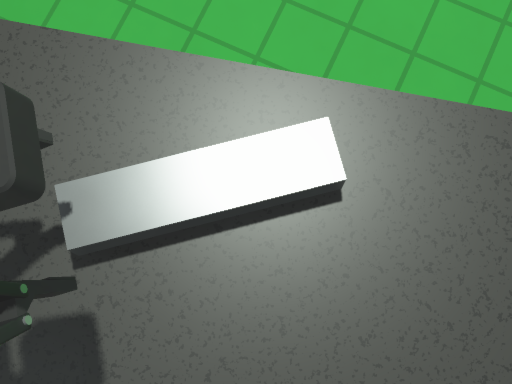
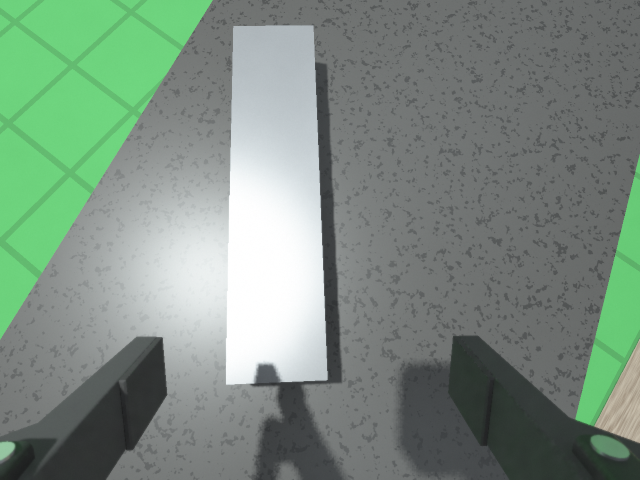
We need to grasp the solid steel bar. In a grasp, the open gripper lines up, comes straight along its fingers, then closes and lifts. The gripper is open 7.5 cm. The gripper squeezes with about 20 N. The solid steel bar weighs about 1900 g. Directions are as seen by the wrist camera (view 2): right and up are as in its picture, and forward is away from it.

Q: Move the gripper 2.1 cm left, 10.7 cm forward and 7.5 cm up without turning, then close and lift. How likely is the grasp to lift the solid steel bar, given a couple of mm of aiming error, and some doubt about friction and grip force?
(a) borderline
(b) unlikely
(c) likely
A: a
